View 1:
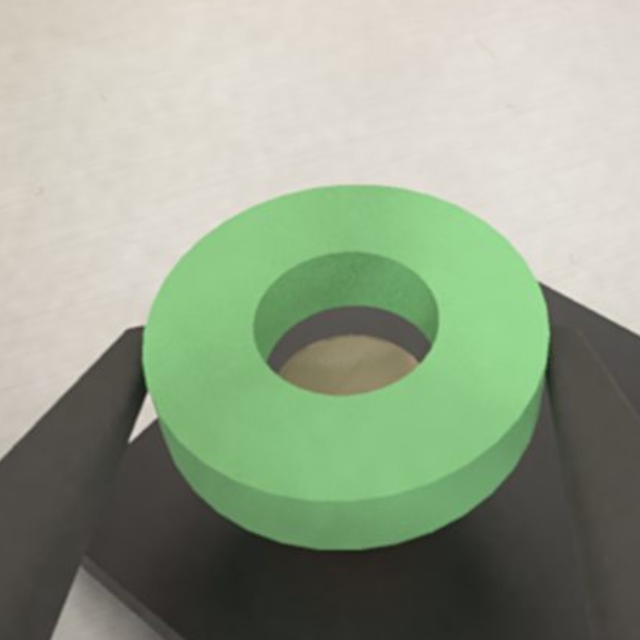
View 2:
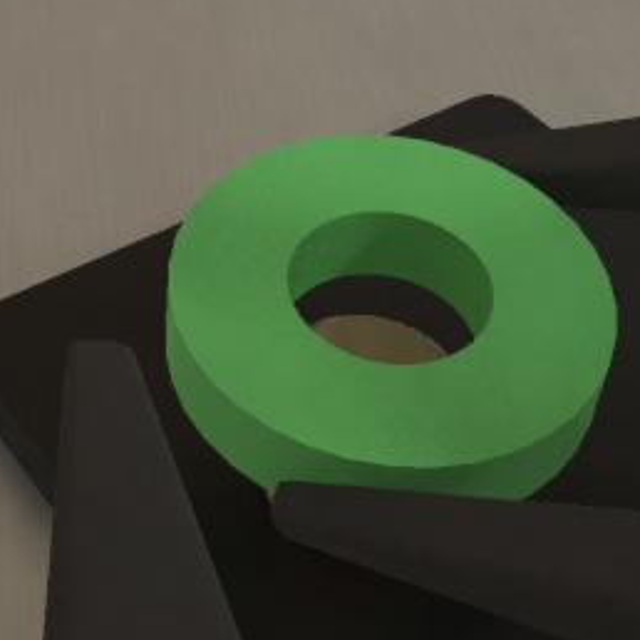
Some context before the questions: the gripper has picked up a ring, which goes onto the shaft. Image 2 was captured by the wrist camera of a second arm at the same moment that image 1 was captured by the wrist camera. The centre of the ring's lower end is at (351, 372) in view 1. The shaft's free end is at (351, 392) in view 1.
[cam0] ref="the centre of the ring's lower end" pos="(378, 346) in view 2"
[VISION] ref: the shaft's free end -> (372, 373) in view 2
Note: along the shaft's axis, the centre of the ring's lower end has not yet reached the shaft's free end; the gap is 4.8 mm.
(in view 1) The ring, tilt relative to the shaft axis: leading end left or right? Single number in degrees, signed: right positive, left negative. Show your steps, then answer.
Leading end at (351, 372)
10 mm back along its center line: (346, 324)
If it were straight, that would be at (350, 325)
The difference has a component of 3.6 px left
At about 7.83 px/mm, that's 3.6 / 7.83 = 0.5 mm
Its back end leans asin(0.5 / 10) = 3° that way, so its leading end points right
Answer: 3
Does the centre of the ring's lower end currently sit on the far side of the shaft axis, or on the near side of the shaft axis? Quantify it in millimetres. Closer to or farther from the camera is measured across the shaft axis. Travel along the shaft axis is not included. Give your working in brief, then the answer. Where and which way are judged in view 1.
View 1: leading end at (351, 372), shaft at (351, 392)
View 2: leading end at (378, 346), shaft at (372, 373)
Let g be the gap along the axis, d the offset away from view 1's camera, and s the offset to the right in view 1
s ≈ 0.0 mm
In view 1 it looks 2.7 mm out along the axis: 0.57 g + 0.82 d = 2.7
In view 2 it looks 0.0 mm across the axis (right is positive): -1.0 d + 0.03 s = 0.0
Solving: g = 4.7 mm, d = 0.0 mm
Answer: 0.0 mm
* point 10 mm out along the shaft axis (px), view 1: (351, 348)
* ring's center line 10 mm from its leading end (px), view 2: (388, 291)
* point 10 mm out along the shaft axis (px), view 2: (384, 316)
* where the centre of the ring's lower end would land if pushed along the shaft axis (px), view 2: (372, 373)
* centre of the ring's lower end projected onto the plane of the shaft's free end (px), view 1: (351, 392)
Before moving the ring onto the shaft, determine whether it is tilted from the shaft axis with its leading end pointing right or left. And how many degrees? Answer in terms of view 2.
right, 1°
